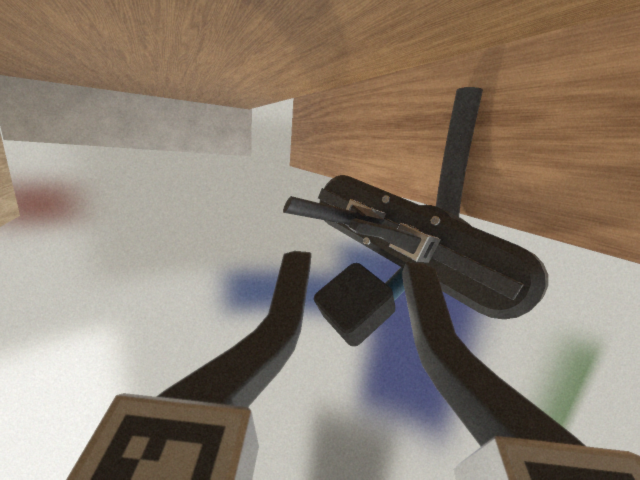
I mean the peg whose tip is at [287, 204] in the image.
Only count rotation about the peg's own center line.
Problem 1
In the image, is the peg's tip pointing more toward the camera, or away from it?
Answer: Toward

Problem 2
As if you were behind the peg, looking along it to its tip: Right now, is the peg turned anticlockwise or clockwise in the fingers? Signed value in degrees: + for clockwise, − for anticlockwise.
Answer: -10

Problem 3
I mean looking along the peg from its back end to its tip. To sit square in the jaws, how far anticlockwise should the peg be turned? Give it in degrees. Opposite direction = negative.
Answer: -10
